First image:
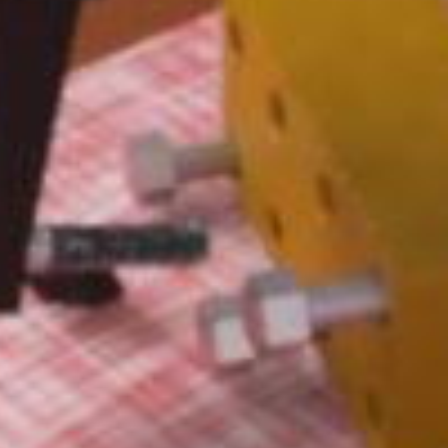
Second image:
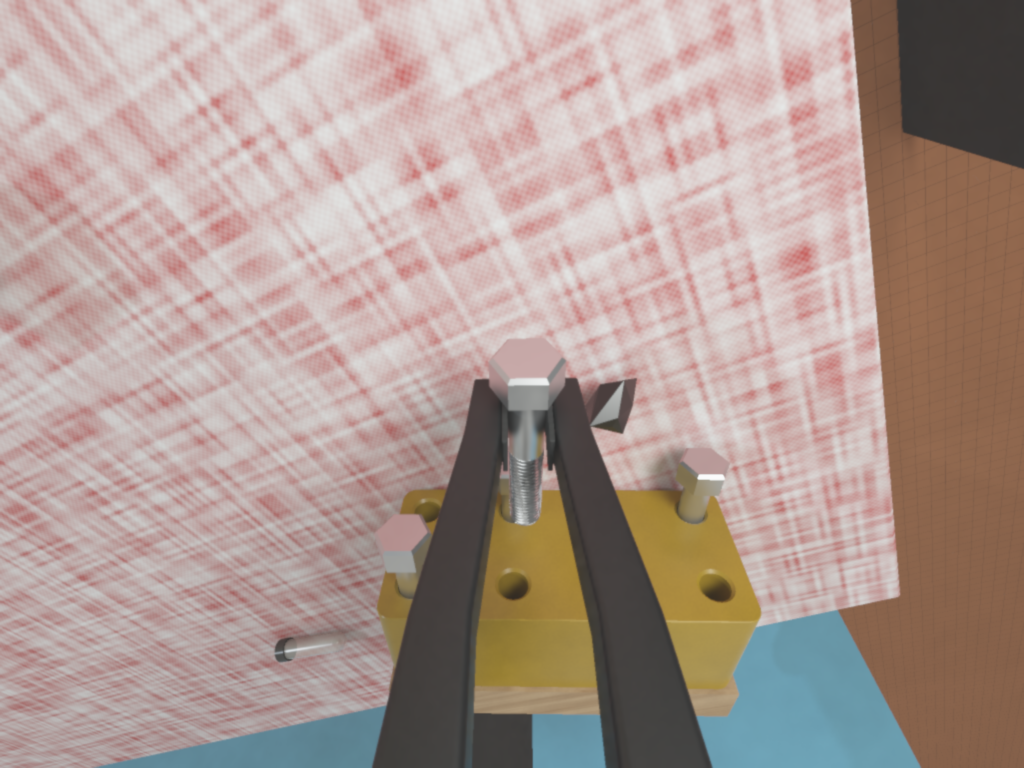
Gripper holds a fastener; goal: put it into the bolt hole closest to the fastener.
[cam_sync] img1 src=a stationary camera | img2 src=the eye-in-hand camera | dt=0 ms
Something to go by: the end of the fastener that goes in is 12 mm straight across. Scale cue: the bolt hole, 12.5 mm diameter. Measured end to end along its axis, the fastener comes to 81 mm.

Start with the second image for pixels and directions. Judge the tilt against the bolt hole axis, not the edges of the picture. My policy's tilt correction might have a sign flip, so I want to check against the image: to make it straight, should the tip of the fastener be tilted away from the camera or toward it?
The tip should be tilted toward the camera.

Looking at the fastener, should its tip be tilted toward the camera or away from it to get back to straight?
toward

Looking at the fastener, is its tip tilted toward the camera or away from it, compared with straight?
away

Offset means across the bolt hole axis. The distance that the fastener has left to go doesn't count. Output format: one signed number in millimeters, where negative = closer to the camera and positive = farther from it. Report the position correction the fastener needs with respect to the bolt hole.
-10.4

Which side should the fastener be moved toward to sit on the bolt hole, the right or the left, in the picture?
left

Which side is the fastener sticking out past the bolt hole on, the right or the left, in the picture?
right

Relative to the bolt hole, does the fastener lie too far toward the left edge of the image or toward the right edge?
It lies too far toward the right edge.
